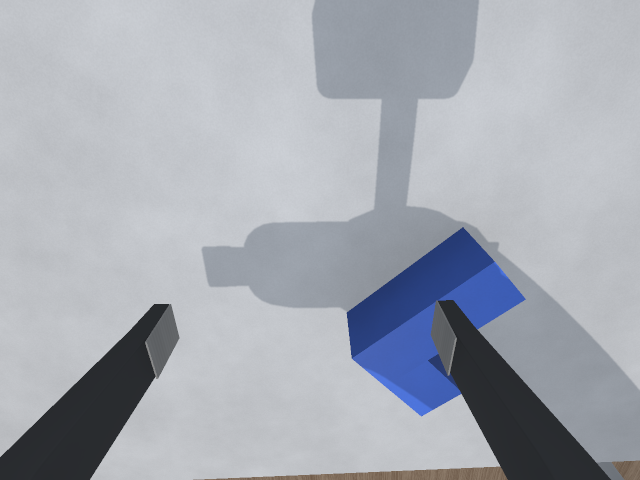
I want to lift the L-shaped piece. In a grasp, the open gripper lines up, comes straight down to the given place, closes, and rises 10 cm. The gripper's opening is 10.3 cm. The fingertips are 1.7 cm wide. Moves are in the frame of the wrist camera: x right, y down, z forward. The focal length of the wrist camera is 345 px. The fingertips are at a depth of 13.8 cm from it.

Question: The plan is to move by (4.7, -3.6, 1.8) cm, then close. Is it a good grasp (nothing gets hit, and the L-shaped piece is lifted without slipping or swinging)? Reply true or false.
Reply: false
